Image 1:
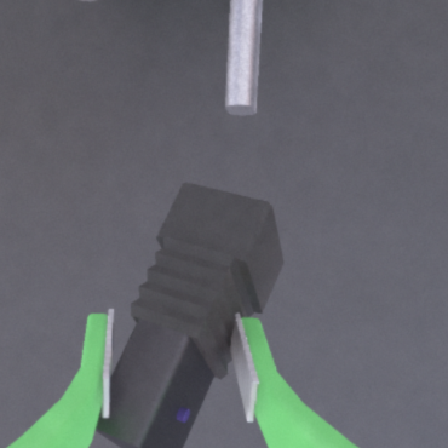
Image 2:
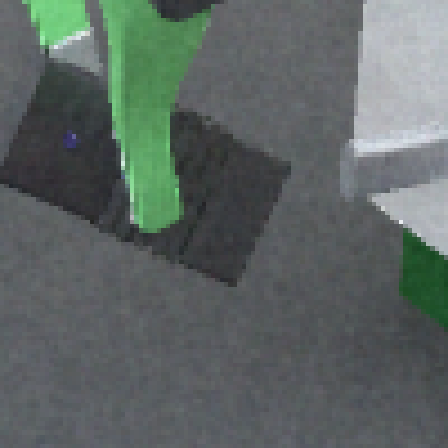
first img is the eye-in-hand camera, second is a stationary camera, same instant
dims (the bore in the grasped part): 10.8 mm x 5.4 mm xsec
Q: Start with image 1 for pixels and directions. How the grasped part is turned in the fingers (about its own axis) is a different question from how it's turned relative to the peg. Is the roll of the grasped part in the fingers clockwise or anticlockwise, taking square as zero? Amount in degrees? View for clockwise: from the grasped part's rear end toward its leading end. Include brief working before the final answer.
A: Across its leading end, its midline runs from (194, 213) to (279, 235)
Square in the fingers, that would run from (194, 206) to (278, 242)
So it's rolled about 20° anticlockwise
=> Anticlockwise, 20°

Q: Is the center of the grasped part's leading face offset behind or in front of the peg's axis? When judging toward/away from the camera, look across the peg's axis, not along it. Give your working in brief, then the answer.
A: Image 1: leading end at (236, 224), peg at (240, 110)
Image 2: leading end at (248, 215), peg at (348, 171)
Let g be the gap along the axis, d the offset away from image 1's camera, and s the offset to the right in image 1
s ≈ 0.2 mm
In image 1 it looks 19.4 mm out along the axis: 0.99 g + 0.17 d = 19.4
In image 2 it looks 3.5 mm across the axis (down is positive): 0.8 d + 0.59 s = 3.5
Solving: g = 18.9 mm, d = 4.2 mm
=> Behind

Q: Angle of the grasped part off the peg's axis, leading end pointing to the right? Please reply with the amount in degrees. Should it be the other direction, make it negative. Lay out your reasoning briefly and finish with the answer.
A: Leading end at (236, 224)
30 mm back along its center line: (167, 374)
If it were straight, that would be at (227, 387)
The difference has a component of 57.3 px to the left
At about 5.66 px/mm, that's 57.3 / 5.66 = 10.1 mm
Its rear end leans asin(10.1 / 30) = 20° that way, so its leading end points to the right
=> 20

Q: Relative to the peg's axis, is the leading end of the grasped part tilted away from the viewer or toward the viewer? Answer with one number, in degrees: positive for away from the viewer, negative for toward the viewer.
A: 26

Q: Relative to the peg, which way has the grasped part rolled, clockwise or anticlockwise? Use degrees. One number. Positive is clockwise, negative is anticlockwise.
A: -9

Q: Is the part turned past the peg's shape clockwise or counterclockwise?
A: counterclockwise

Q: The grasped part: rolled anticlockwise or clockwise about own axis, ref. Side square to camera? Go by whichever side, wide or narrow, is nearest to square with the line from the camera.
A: Anticlockwise
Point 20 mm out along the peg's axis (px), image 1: (234, 230)
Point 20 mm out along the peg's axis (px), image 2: (245, 193)
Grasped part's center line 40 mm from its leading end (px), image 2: (35, 122)
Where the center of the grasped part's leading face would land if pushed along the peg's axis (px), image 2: (345, 193)
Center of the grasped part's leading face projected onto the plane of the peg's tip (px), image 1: (241, 114)
